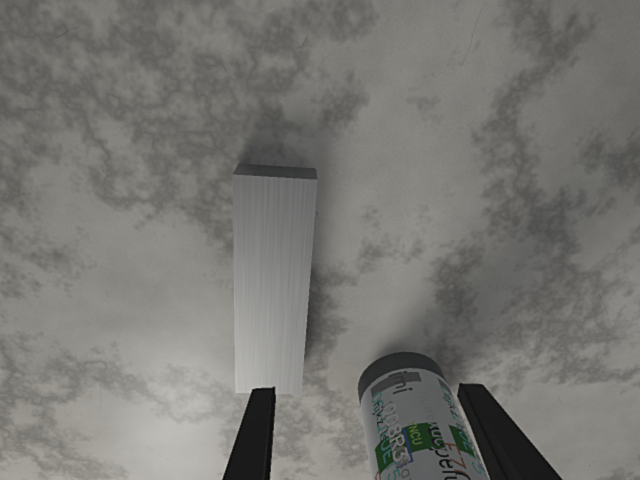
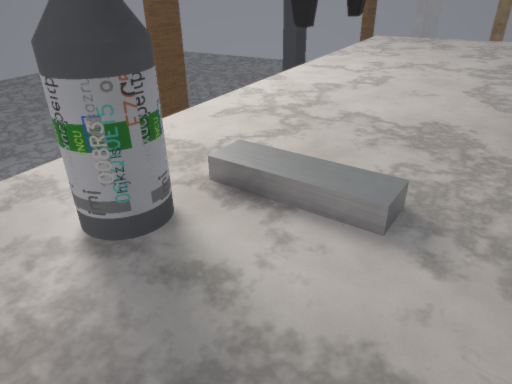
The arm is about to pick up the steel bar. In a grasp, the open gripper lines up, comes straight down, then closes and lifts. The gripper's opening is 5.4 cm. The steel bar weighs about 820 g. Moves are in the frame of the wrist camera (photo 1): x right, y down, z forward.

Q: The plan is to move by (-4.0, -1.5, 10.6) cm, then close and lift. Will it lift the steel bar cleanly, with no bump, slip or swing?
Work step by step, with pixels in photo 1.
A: Open fingertips: (222, 294) and (321, 293)
Their height above the table: 1.1 cm
Way in: clear.
The fingers overlap it by 0.9 cm from their tips.
Width at the pads: 3.9 cm
Once gripped, the pads press on it head-on.
Weight: about 820 g
Center of mass: (272, 289), 0.3 cm horizontally from the middle of where it's gripped
The pads can hold that.
Answer: Yes
